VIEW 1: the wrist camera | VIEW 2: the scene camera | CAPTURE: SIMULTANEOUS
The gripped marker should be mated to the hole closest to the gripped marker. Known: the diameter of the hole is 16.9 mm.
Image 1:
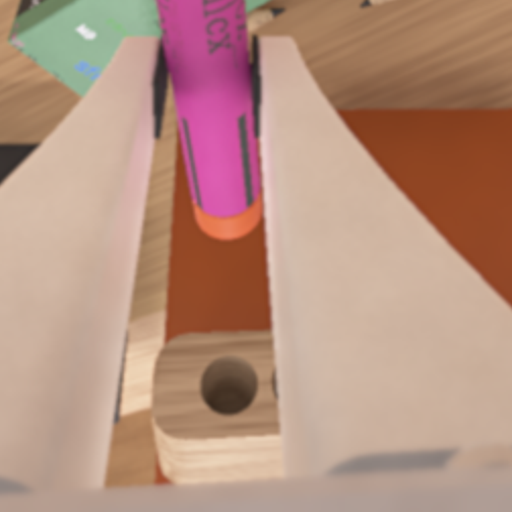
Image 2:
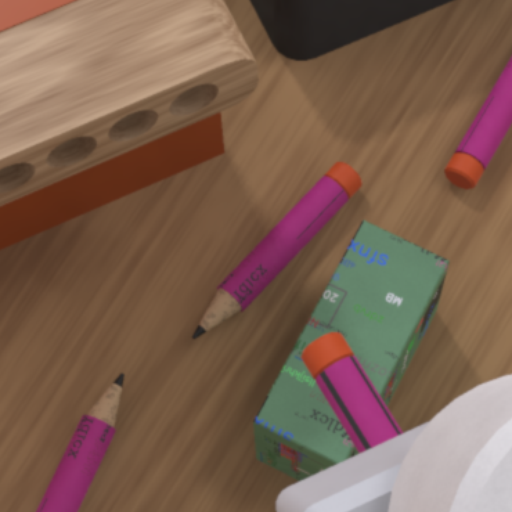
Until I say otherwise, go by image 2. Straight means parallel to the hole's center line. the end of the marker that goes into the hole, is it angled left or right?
left

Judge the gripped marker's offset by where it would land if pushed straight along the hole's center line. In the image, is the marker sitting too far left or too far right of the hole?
Right

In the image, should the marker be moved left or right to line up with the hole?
Left

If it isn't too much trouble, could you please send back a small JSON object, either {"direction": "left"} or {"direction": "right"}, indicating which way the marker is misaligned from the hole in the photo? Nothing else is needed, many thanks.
{"direction": "right"}
